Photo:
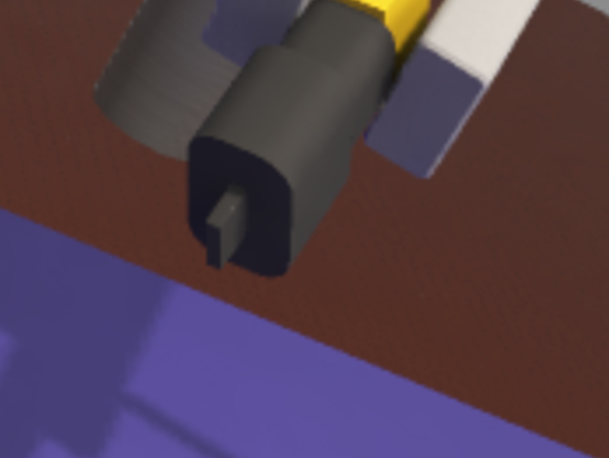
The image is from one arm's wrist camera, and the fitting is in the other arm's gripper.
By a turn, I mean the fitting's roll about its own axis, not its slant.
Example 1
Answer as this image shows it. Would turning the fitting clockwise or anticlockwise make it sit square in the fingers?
clockwise
